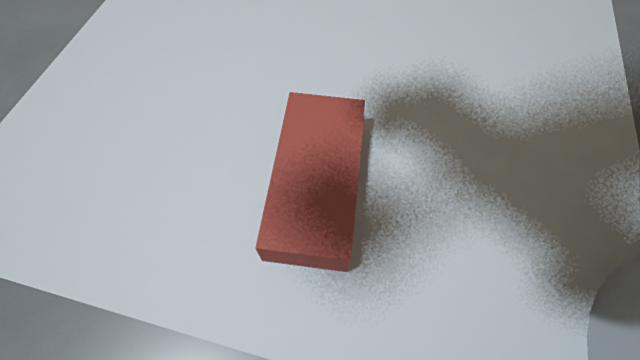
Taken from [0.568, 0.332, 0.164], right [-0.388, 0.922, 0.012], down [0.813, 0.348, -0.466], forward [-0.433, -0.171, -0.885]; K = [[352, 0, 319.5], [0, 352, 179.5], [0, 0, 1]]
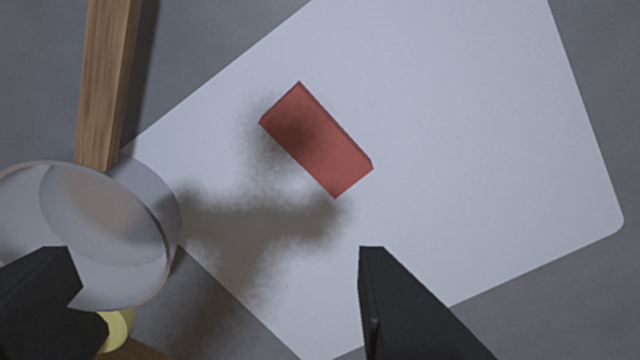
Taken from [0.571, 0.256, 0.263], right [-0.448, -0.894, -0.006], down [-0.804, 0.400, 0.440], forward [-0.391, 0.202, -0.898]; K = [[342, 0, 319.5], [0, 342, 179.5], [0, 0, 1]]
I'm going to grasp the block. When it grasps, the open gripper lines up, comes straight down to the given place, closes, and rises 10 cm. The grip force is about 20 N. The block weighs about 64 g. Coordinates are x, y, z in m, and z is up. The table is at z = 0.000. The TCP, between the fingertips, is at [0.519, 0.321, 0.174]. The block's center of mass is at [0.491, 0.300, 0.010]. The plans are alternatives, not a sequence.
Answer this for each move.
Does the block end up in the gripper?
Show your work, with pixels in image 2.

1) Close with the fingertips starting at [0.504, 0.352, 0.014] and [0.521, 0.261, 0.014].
Open fingertips: [250, 158] and [347, 85]
Their height above the table: 0.014 m
Way in: clear.
The fingers overlap it by 0.007 m from their tips.
Width at the pads: 0.041 m
Once gripped, the pads press on it about 5° from head-on.
Weight: about 64 g
Center of mass: [317, 142], 0.023 m horizontally from the middle of where it's gripped
The pads can hold that.
Answer: Yes

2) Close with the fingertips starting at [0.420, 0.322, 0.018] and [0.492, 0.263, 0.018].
Open fingertips: [331, 226] and [362, 123]
Their height above the table: 0.018 m
Way in: clear.
The fingers overlap it by 0.003 m from their tips.
They meet a corner or a slope.
That's too steep for friction to hold.
Answer: No

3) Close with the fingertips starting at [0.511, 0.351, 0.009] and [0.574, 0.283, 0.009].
Open fingertips: [247, 147] and [284, 27]
Their height above the table: 0.009 m
Way in: clear.
The fingers overlap it by 0.012 m from their tips.
They meet a corner or a slope.
That's too steep for friction to hold.
Answer: No

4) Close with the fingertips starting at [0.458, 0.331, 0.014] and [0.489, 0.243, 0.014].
Open fingertips: [302, 193] and [386, 113]
Their height above the table: 0.014 m
Way in: clear.
The fingers overlap it by 0.007 m from their tips.
Width at the pads: 0.040 m
Once gripped, the pads press on it head-on.
Weight: about 64 g
Center of mass: [317, 142], 0.021 m horizontally from the middle of where it's gripped
The pads can hold that.
Answer: Yes

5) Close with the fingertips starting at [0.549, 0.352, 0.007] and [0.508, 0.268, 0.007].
Open fingertips: [221, 104] and [344, 103]
Their height above the table: 0.007 m
Way in: clear.
The fingers overlap it by 0.014 m from their tips.
They meet a corner or a slope.
That's too steep for friction to hold.
Answer: No
